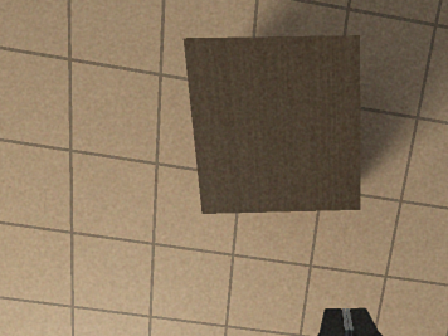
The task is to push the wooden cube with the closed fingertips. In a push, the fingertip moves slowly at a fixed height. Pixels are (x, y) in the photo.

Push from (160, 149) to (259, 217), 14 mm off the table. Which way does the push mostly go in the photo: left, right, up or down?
right

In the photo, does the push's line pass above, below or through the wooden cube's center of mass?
Below it

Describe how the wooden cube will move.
It slides, and turns counterclockwise by about 35° (seen from above).
